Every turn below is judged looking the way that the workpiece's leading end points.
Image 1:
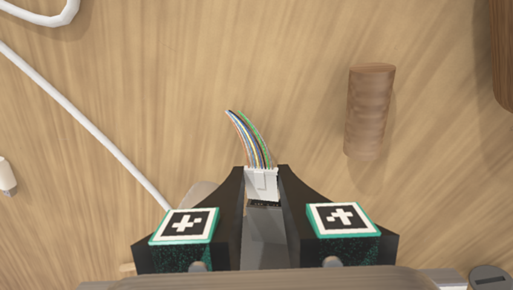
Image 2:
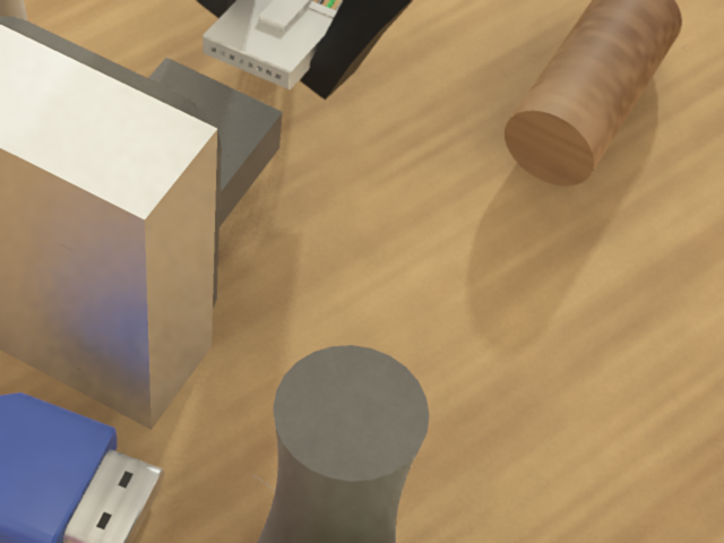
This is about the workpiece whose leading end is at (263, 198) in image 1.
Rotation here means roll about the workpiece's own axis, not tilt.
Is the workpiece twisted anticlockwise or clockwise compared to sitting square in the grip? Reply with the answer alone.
Clockwise
